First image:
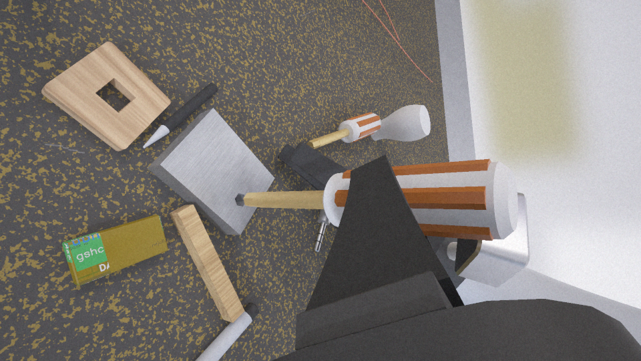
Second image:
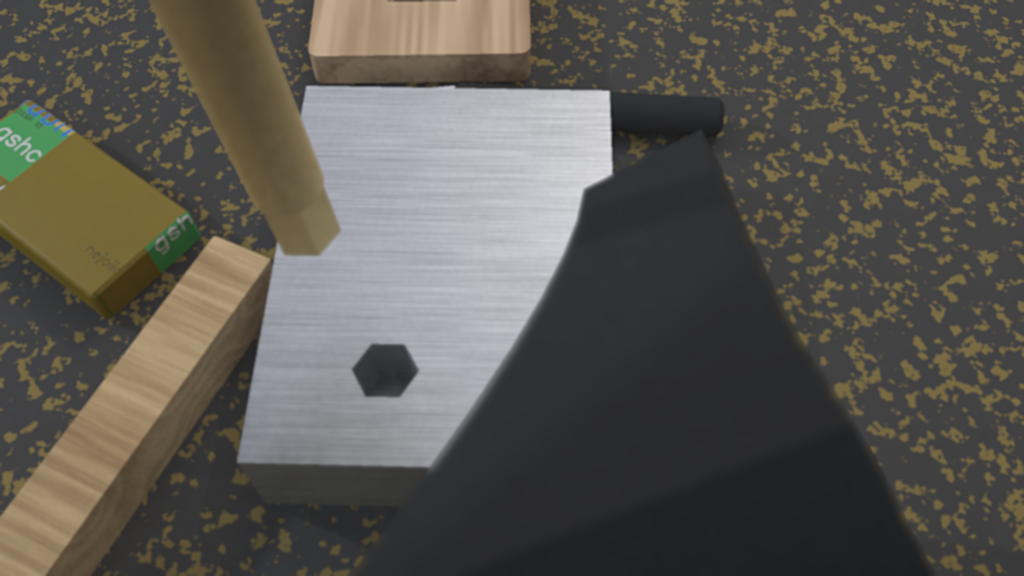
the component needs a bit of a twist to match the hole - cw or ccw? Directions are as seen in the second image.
ccw

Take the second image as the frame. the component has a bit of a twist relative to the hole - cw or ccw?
cw

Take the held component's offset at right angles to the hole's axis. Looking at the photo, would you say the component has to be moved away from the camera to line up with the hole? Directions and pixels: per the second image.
No

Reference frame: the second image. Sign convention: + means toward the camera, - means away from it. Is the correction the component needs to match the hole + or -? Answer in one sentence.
The correction is +.

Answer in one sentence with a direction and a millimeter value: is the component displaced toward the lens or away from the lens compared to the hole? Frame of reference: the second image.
It is displaced 10.5 mm away from the lens.

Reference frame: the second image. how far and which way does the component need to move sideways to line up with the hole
4.6 mm right

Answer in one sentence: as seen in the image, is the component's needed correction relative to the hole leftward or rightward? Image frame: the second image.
Its needed correction is rightward.

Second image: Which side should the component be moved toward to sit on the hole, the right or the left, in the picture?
right

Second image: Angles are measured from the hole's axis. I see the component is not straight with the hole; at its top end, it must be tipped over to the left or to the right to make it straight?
It must be tipped to the right.

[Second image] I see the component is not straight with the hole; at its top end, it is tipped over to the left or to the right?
It is tipped to the left.
